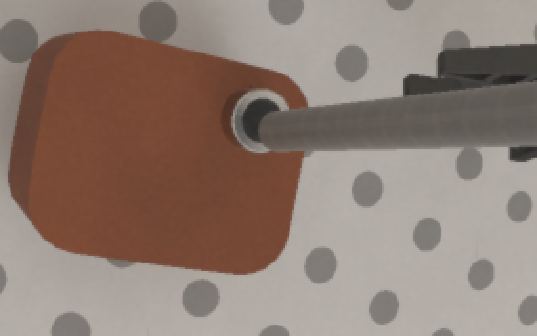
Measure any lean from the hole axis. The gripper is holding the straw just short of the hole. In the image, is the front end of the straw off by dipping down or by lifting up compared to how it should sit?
down
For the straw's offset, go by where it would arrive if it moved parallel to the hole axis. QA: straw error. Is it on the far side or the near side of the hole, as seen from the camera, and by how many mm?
Far side, 1 mm
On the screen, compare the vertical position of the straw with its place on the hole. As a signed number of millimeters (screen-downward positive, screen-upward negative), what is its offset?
+2 mm
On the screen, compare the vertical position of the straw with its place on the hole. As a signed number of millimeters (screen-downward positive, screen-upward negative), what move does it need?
-2 mm
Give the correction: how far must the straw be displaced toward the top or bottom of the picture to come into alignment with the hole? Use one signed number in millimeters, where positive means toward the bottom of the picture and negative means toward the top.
-2 mm
